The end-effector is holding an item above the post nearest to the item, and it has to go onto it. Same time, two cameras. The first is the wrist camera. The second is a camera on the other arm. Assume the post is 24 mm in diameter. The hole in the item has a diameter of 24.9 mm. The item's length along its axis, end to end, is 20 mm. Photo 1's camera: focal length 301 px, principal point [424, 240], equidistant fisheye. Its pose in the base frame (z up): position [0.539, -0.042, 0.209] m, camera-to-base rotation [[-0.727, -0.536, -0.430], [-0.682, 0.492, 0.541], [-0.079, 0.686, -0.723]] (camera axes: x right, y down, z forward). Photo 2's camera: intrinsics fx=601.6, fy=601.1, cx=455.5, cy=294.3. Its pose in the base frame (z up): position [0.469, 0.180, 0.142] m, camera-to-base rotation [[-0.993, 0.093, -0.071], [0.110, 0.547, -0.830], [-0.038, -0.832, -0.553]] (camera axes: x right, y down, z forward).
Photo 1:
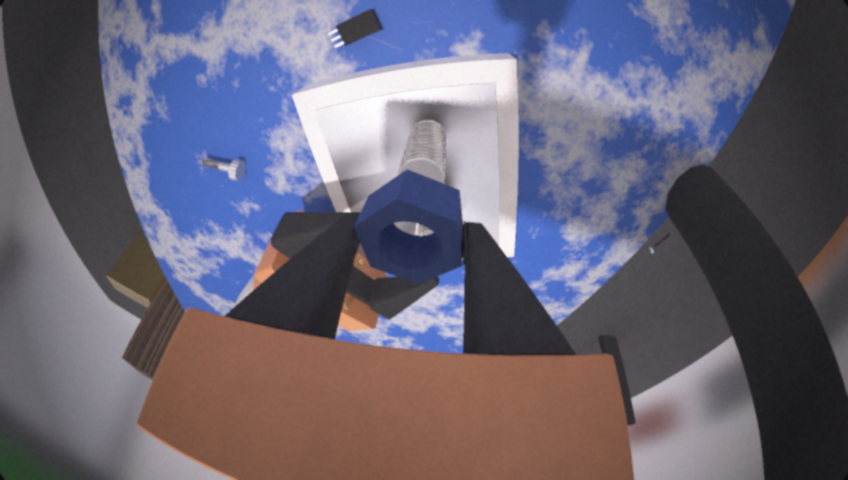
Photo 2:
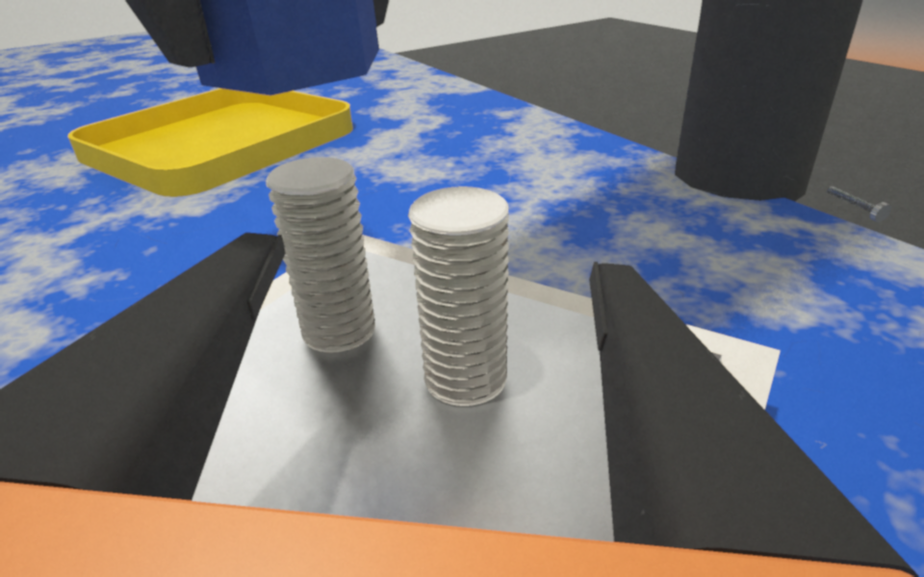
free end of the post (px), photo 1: [420, 178]
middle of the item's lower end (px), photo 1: [417, 213]
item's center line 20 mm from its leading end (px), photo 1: [409, 246]
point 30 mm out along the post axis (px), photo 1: [414, 216]
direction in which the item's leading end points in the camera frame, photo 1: [0.12, -0.68, 0.72]
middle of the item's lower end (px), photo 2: [295, 67]
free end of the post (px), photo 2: [310, 171]
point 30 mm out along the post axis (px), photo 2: [288, 53]
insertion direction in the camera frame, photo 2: [0.04, 0.83, 0.55]
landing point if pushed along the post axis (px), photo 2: [314, 171]
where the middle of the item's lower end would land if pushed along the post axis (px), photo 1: [422, 180]

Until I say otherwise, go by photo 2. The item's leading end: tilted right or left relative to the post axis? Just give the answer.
right

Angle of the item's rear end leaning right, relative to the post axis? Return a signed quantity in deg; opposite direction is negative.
-2

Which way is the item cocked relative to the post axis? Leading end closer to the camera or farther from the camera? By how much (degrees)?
farther, 1 degree

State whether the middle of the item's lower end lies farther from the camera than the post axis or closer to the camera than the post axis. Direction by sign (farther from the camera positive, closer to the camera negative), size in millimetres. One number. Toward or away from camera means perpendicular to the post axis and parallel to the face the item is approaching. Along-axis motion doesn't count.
0

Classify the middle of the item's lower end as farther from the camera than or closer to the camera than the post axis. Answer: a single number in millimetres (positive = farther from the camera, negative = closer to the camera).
0
